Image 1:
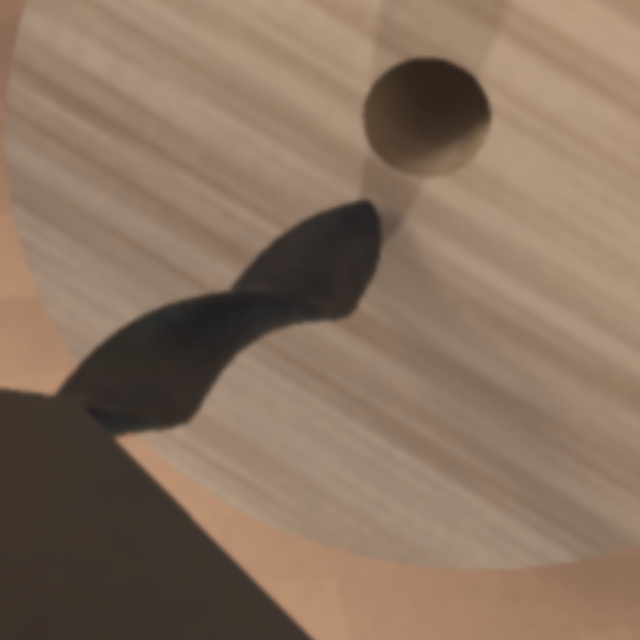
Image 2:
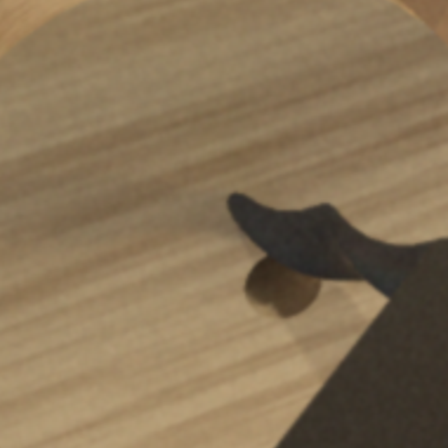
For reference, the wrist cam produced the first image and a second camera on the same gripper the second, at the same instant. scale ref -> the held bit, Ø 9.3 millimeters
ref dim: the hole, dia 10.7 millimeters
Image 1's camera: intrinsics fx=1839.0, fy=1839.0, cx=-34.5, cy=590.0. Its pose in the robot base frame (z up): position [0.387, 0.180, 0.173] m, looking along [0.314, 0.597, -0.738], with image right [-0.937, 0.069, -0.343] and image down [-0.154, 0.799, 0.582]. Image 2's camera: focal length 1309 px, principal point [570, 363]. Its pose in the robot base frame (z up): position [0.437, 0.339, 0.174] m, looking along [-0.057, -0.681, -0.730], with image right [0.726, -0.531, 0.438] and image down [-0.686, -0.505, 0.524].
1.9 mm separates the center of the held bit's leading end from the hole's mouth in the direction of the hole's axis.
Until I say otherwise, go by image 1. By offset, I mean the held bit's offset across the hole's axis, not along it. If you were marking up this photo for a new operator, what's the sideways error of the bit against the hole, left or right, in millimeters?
Left, 1.0 mm
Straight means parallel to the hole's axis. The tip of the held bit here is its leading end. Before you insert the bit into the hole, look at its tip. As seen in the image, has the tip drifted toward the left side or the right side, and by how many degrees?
The right side, 22 degrees
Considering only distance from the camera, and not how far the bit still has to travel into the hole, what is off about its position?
It is too far from the camera
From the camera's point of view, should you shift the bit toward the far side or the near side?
The near side
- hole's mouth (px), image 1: [426, 118]
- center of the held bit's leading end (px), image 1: [360, 247]
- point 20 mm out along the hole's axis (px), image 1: [384, 221]
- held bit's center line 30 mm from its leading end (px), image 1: [151, 377]
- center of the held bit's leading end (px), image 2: [251, 218]
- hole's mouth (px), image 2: [283, 284]
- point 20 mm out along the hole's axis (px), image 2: [328, 362]
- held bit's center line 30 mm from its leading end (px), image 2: [394, 263]
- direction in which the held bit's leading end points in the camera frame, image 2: [-0.70, -0.24, 0.67]
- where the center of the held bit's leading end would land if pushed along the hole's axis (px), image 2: [248, 212]
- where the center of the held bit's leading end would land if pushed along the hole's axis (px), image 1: [364, 237]
